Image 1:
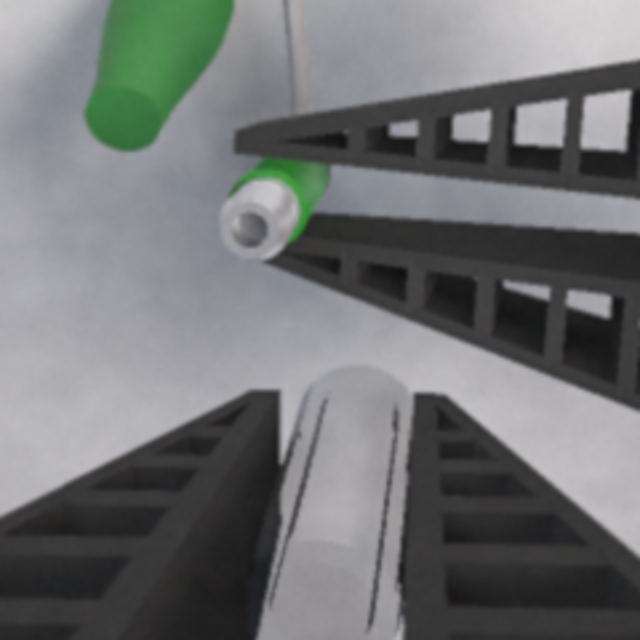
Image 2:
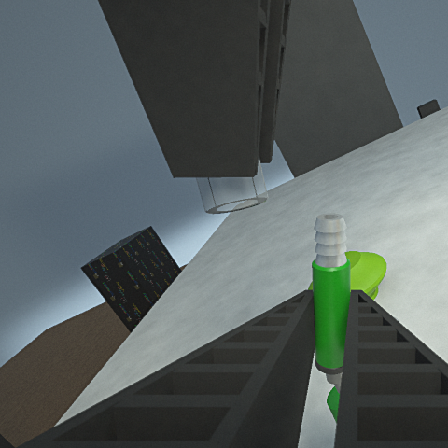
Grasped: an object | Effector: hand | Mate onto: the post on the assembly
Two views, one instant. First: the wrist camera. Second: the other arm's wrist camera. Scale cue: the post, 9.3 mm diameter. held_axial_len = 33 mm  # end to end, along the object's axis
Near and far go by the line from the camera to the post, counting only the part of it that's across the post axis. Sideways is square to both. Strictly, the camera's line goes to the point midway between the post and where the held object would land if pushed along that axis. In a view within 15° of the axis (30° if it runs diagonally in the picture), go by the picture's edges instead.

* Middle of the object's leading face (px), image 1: (359, 418)
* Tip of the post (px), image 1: (250, 230)
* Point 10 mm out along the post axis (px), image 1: (235, 248)
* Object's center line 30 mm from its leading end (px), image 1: (326, 586)
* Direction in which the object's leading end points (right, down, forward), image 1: [0.05, -0.29, 0.95]
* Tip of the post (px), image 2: (330, 216)
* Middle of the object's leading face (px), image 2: (237, 205)
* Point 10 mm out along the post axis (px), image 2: (329, 181)
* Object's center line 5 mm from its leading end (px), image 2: (232, 184)
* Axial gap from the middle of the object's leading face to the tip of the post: 8 mm
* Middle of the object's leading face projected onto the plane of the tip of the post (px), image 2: (240, 235)
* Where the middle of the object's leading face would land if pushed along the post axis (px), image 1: (362, 395)
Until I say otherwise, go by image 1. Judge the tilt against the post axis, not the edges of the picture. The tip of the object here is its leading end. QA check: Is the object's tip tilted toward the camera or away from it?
The tip is tilted 9° toward the camera.
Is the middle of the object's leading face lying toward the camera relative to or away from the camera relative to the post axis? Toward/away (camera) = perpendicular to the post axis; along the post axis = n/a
Away
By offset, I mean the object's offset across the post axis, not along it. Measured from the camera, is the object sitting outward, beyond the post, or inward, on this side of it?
Outward
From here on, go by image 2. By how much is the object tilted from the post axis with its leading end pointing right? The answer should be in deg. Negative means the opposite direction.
9
